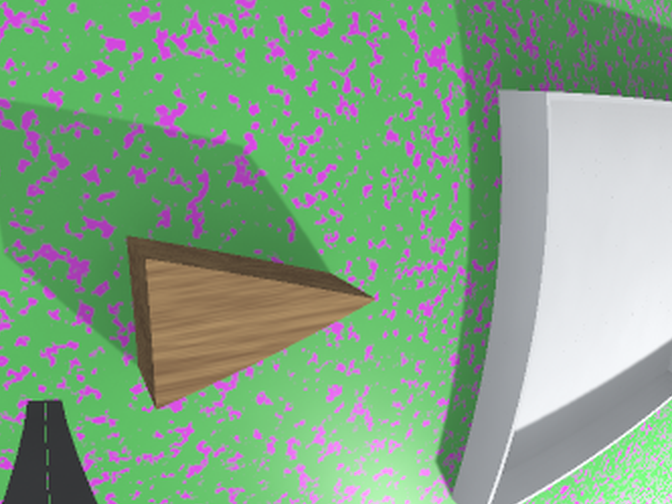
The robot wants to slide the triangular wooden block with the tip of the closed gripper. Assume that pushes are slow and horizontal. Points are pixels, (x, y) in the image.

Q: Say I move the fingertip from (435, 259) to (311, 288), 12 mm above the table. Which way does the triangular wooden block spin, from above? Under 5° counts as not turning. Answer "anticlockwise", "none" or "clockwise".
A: none
